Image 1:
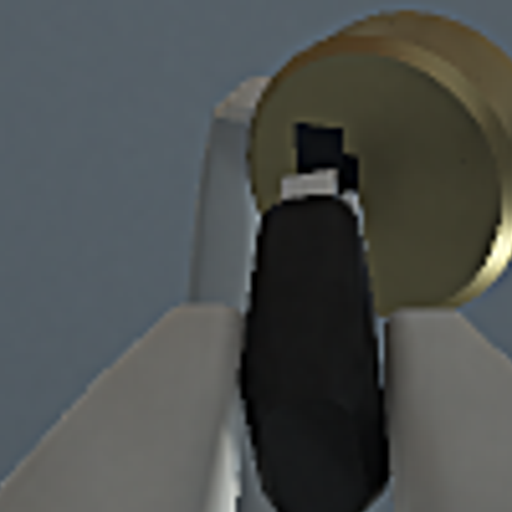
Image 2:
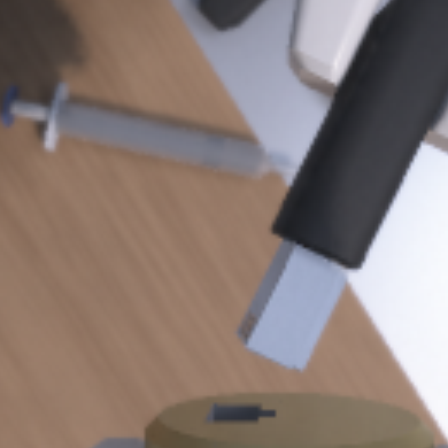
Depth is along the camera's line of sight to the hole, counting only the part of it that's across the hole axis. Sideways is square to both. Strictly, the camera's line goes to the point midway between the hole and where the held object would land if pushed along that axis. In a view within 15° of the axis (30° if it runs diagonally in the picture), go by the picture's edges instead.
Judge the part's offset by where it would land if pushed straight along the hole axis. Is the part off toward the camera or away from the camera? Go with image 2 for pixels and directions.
toward the camera
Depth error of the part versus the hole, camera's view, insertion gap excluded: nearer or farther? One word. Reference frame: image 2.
nearer
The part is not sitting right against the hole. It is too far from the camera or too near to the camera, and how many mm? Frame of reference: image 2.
Too near to the camera, by 2.9 mm.
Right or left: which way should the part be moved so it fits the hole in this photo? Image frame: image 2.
left
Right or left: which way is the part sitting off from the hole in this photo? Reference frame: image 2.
right
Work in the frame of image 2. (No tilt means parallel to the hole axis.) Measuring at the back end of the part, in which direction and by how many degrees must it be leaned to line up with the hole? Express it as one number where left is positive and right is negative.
+26°
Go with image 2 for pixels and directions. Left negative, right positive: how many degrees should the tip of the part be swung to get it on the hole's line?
26°
